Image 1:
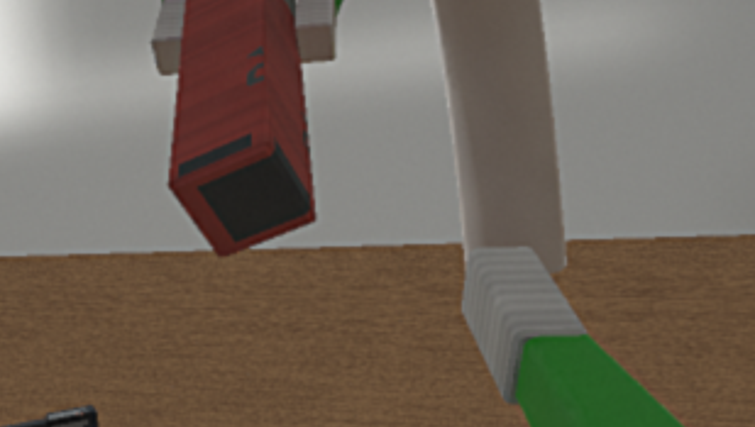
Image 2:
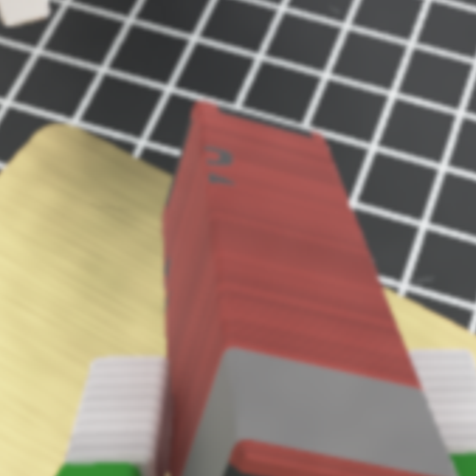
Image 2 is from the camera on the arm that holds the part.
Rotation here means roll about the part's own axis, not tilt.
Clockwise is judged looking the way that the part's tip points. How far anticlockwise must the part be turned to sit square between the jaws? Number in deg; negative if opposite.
18.9
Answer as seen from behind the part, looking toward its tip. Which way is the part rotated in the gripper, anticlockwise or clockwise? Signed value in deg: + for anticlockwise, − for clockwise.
-18.9
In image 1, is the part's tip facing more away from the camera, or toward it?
toward
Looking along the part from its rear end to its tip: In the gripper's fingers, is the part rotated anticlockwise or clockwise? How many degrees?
18.9° clockwise
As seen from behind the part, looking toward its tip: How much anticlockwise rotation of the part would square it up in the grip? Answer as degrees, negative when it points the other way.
18.9
